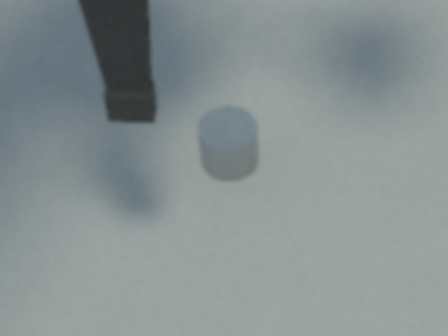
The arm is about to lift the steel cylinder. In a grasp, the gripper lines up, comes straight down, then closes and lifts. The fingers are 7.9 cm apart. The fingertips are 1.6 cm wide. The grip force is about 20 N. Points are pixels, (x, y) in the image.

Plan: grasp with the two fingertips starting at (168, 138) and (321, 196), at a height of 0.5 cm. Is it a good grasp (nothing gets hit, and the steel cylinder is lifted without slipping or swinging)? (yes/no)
yes
